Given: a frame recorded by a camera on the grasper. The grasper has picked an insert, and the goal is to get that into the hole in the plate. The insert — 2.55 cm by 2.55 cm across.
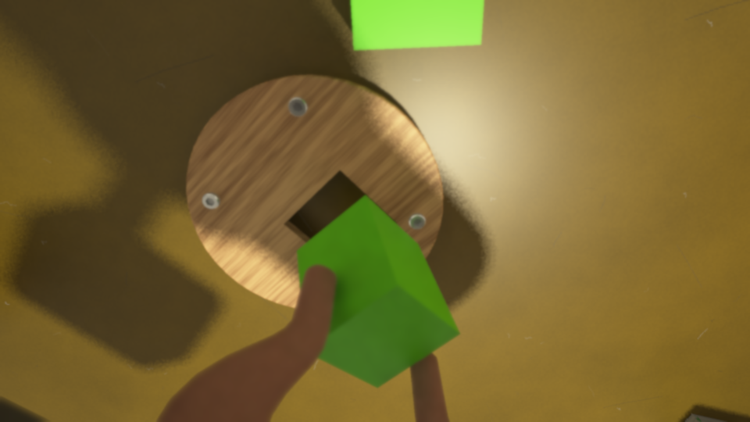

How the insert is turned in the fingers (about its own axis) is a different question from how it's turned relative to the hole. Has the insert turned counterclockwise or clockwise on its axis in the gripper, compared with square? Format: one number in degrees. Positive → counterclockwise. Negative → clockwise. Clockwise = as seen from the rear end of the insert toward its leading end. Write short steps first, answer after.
Across its leading end, its midline runs from (327, 271) to (393, 220)
Square in the fingers, that would run from (329, 273) to (391, 219)
So it's rolled about 4° clockwise
Answer: -4

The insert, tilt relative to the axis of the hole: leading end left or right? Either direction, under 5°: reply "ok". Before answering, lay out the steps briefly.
Leading end at (359, 247)
30 mm back along its center line: (383, 330)
If it were straight, that would be at (355, 316)
The difference has a component of 30.1 px right
At about 4.41 px/mm, that's 30.1 / 4.41 = 6.8 mm
Its rear end leans asin(6.8 / 30) = 13° that way, so its leading end points left
Answer: left

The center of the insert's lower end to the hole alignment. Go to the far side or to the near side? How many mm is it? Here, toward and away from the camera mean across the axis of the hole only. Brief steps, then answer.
Leading end at (359, 247), hole at (341, 224)
Gap along the axis ≈ 10.7 mm
Pushed straight in, it lands at (360, 229)
Its miss has a component of 3.0 px to the far side
Scale that way ≈ 2.81 px/mm
Offset = 3.0 / 2.81 = 1.1 mm
Answer: 1.1 mm to the near side

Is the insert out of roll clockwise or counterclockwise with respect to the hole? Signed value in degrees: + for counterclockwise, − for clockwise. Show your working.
Across its leading end, its midline runs from (327, 271) to (393, 220)
Matched to the hole, that would run from (329, 273) to (391, 219)
So it's rolled about 5° clockwise
Answer: -5

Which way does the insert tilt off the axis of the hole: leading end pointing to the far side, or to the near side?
near side

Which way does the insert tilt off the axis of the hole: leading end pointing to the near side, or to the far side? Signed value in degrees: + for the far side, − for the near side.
-9

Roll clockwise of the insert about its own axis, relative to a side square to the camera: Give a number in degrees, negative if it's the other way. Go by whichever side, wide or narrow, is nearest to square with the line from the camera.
-28

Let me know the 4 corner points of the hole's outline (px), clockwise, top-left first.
(283, 224), (339, 169), (399, 225), (342, 272)

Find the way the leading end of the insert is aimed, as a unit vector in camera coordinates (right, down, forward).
[-0.21, -0.57, 0.79]
